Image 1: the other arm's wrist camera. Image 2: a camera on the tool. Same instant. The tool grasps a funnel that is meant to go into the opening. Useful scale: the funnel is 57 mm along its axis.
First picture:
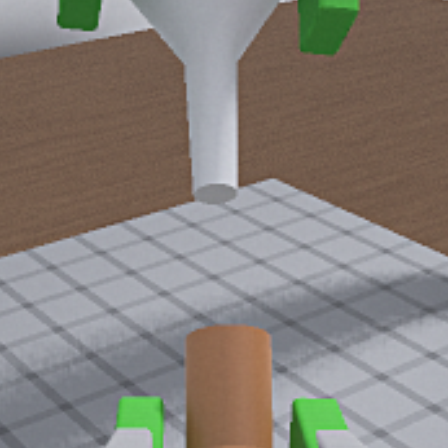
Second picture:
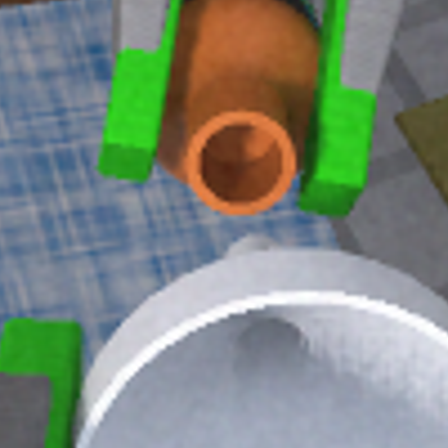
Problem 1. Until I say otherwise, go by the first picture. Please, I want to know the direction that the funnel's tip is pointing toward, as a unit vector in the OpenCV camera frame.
[0.02, 0.97, -0.24]
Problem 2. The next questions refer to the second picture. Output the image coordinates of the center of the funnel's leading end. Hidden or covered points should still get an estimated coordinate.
[255, 266]
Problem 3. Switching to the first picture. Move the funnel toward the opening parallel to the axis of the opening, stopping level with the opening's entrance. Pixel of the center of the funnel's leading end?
[216, 346]
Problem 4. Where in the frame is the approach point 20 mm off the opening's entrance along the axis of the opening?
[226, 219]
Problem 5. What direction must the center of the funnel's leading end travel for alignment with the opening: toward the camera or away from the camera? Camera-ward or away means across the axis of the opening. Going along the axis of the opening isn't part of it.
Toward
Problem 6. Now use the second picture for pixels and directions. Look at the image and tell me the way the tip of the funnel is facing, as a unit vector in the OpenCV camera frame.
[0.00, -0.38, 0.92]
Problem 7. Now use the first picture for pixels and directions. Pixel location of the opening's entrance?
[228, 339]
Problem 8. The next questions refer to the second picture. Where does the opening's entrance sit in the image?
[240, 164]
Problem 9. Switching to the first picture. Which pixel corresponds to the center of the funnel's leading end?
[215, 194]
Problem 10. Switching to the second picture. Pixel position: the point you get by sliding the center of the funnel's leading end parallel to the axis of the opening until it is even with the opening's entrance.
[247, 194]
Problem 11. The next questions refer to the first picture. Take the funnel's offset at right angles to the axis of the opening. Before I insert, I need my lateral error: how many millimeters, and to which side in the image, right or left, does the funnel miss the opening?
1.8 mm, left
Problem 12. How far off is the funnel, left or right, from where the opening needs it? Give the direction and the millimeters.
1.8 mm left
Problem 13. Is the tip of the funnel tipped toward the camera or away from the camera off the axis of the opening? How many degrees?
0°
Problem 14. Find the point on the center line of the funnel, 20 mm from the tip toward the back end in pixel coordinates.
[211, 85]
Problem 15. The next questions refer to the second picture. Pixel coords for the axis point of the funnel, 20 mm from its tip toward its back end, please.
[268, 336]
